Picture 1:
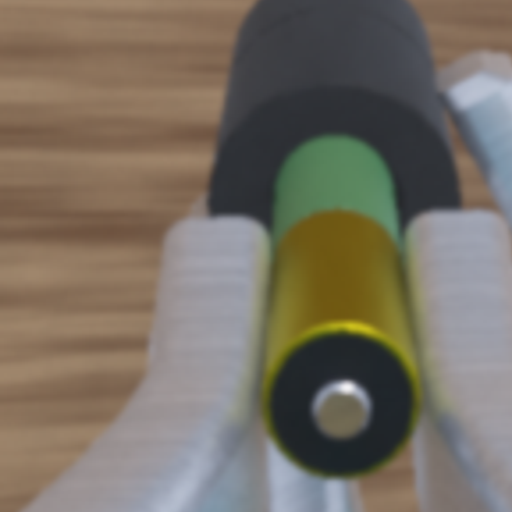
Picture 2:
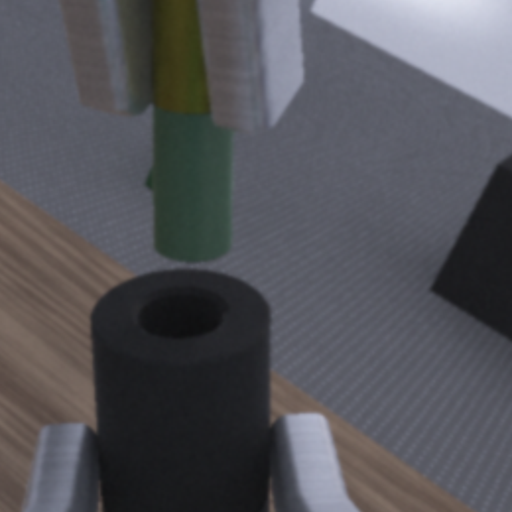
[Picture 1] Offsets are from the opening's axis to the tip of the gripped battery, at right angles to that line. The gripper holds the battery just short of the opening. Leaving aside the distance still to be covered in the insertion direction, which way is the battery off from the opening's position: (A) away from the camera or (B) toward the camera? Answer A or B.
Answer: B
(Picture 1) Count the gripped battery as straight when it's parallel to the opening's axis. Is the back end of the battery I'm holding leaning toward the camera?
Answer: Yes.
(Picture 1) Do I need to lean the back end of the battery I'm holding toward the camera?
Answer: No.
